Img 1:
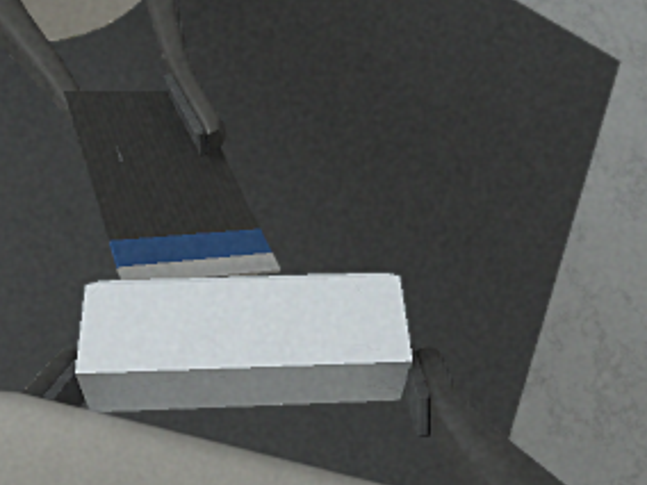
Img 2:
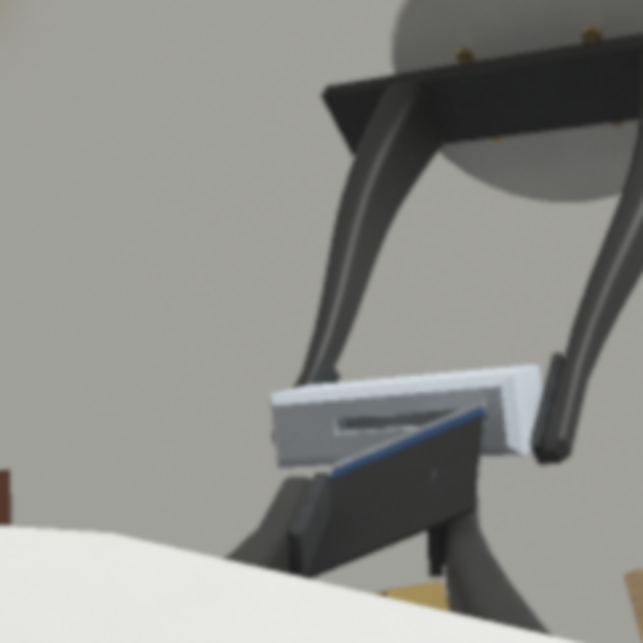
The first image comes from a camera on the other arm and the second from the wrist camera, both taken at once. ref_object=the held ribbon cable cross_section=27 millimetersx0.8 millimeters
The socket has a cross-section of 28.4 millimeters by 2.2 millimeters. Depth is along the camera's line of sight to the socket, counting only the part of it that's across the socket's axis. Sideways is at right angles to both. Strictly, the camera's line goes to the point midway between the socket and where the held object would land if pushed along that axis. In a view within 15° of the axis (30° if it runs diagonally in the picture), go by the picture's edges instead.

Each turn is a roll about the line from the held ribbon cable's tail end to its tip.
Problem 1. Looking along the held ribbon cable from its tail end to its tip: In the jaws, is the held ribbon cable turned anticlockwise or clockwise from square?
Anticlockwise
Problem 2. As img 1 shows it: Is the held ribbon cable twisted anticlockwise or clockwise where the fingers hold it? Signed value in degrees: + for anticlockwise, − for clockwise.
-23
